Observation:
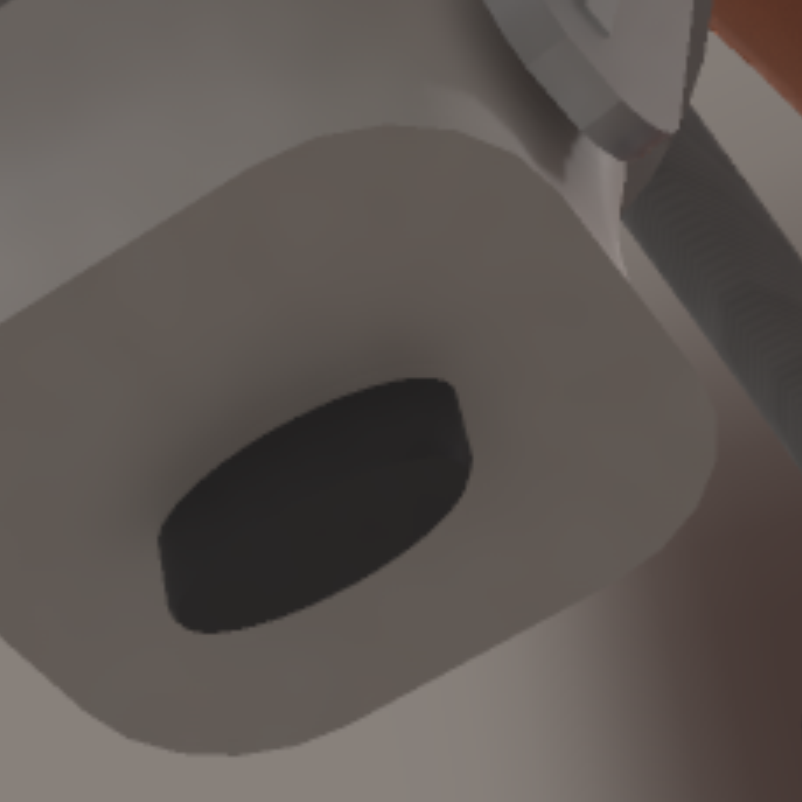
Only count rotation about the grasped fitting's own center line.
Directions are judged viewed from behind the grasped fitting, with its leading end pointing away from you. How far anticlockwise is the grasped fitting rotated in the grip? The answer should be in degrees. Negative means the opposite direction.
7.6

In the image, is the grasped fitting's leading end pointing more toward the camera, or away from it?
Toward

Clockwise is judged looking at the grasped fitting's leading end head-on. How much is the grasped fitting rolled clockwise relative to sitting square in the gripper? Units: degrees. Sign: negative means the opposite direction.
7.6

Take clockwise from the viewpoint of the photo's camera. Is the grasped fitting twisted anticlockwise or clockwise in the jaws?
Clockwise
